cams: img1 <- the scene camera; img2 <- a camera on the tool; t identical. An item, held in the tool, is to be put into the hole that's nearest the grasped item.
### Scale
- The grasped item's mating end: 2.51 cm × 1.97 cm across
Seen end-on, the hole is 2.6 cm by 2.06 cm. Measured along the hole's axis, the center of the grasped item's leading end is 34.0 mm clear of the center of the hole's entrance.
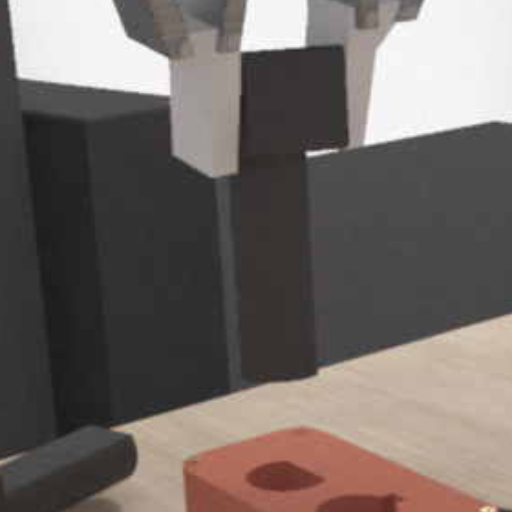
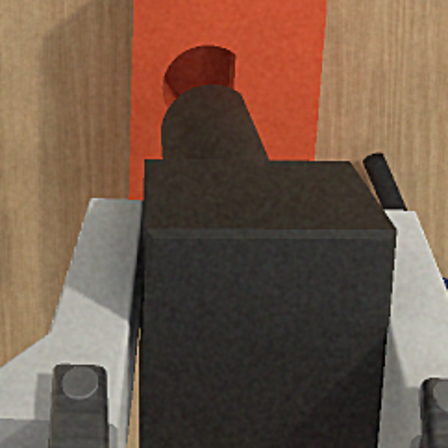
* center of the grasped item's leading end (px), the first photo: [280, 373]
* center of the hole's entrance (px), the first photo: [286, 475]
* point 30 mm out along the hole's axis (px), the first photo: [281, 386]
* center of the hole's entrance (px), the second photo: [207, 88]
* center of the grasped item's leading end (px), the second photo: [210, 133]
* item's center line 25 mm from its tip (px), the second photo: [220, 168]
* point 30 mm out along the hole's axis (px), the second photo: [210, 128]
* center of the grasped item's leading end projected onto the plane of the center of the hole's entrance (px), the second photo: [207, 87]
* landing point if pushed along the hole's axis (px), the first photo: [286, 475]
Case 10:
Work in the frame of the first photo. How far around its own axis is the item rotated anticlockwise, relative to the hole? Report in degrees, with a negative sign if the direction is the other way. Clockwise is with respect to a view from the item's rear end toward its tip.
0
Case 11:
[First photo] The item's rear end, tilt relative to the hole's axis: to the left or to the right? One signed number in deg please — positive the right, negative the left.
0
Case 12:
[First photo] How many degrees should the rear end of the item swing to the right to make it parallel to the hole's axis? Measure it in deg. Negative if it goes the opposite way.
0
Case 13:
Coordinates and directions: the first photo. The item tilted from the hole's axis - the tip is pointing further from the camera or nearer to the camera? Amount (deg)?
5 deg nearer
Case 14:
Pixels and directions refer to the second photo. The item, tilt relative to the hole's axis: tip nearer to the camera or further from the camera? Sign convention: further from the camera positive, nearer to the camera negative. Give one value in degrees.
4
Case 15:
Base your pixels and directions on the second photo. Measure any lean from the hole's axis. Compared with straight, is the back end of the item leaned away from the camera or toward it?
Toward the camera
